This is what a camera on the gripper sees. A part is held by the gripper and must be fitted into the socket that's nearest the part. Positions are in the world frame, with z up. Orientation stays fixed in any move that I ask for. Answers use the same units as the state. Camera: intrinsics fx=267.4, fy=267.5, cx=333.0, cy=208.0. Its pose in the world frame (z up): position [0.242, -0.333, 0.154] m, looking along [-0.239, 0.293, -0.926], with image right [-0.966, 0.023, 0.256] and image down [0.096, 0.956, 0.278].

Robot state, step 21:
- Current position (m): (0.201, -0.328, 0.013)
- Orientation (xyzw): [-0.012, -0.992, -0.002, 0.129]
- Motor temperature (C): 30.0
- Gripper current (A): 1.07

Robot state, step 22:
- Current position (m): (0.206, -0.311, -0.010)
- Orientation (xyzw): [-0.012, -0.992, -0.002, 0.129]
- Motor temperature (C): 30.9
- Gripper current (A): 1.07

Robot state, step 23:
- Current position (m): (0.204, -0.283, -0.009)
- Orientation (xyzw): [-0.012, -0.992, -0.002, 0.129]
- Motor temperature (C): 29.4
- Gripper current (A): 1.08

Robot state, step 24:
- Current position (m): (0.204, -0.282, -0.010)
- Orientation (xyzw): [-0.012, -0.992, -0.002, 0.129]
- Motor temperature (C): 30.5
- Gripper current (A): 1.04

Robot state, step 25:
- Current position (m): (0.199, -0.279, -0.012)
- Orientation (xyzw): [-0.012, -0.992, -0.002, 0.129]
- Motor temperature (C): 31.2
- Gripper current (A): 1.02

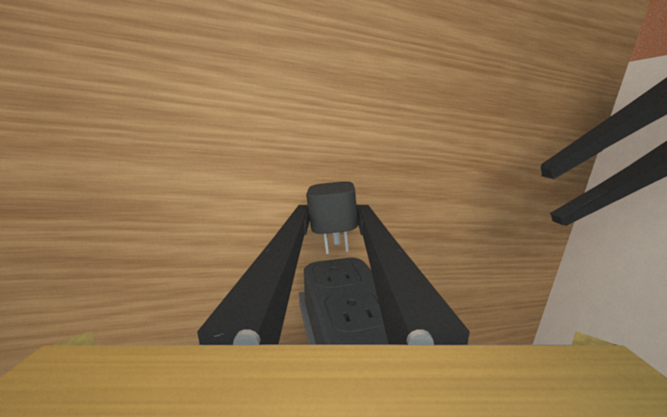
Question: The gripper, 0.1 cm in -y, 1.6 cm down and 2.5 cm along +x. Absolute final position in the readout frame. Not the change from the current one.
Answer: (0.224, -0.280, -0.028)
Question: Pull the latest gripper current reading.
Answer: 1.02 A
